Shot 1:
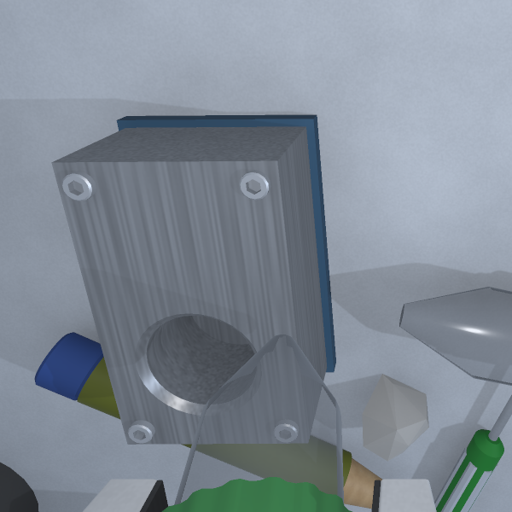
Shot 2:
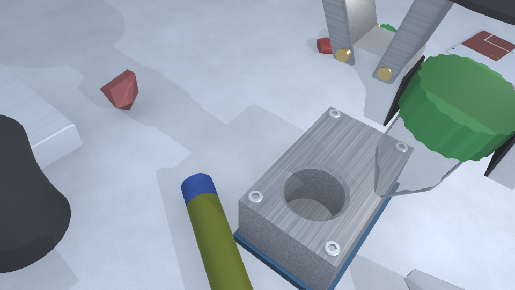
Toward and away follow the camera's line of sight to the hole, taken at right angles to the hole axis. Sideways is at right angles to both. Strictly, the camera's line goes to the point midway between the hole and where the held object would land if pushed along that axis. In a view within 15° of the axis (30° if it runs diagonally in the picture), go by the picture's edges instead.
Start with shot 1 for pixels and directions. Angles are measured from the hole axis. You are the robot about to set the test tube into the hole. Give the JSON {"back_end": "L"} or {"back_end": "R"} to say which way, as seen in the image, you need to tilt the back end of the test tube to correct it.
{"back_end": "L"}
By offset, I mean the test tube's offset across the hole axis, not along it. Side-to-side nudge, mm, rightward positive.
-16.3 mm
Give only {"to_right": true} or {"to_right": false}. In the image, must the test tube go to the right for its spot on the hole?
{"to_right": false}
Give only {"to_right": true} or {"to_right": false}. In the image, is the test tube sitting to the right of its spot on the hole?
{"to_right": true}
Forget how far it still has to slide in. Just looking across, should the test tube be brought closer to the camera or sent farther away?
farther away
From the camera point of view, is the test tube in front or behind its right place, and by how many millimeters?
In front, 23.5 mm
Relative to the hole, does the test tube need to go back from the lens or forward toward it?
Back from the lens, 23.5 mm.
